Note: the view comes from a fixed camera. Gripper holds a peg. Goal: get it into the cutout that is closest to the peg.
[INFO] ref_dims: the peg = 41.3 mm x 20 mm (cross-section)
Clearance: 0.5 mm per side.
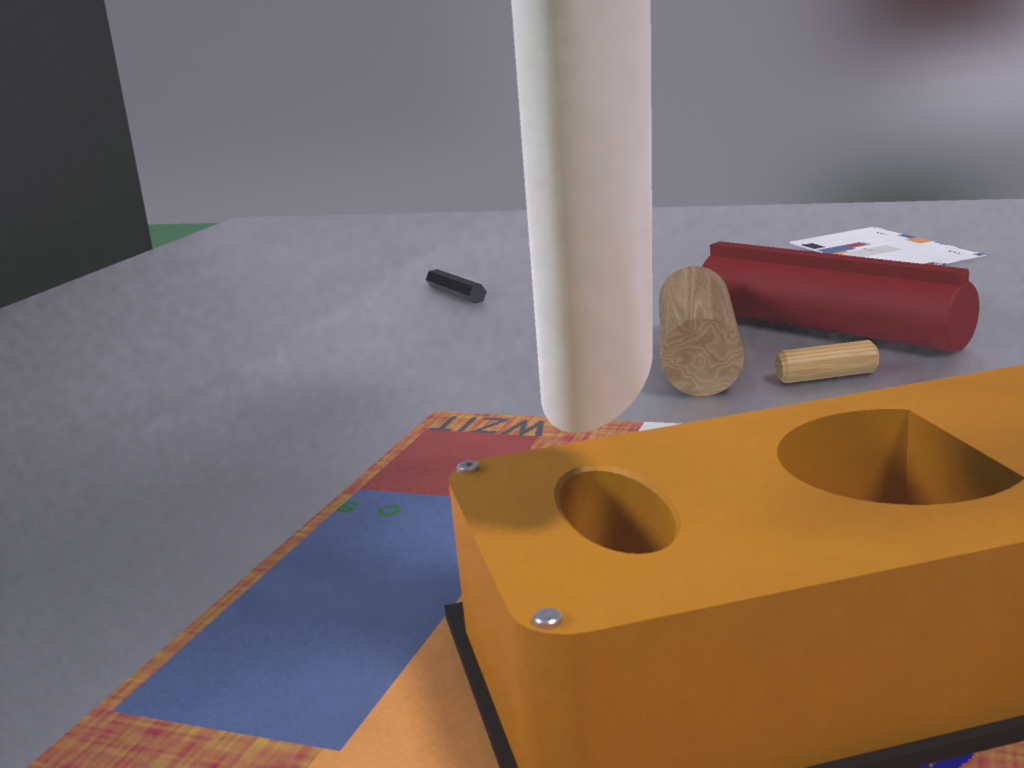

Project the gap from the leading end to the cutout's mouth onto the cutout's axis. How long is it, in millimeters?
29.7 mm

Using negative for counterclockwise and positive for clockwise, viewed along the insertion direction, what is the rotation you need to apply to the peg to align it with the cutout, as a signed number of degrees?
-32°

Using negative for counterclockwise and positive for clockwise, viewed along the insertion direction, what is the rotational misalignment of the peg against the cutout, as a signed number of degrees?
+32°

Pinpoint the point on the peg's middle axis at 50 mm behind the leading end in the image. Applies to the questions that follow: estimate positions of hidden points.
x=588, y=129

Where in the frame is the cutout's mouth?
x=614, y=505

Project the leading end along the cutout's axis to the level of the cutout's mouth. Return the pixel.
x=607, y=506

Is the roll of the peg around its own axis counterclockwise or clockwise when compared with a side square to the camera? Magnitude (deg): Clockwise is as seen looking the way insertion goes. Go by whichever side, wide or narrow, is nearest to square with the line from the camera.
clockwise, 15°

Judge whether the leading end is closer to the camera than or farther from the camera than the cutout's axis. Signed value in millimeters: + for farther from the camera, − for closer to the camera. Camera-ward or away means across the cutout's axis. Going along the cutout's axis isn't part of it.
-0.4

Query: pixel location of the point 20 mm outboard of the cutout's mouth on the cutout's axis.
x=609, y=414

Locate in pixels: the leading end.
x=598, y=369

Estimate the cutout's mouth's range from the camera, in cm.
23.6 cm

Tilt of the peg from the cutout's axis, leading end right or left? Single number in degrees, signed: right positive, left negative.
-1

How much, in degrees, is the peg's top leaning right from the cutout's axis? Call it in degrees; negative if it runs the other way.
1

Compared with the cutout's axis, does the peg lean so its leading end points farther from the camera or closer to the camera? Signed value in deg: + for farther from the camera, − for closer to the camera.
15

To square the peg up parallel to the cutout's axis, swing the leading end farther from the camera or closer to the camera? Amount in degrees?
closer, 15°

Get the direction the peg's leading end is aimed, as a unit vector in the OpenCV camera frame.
[0.08, 0.82, 0.57]
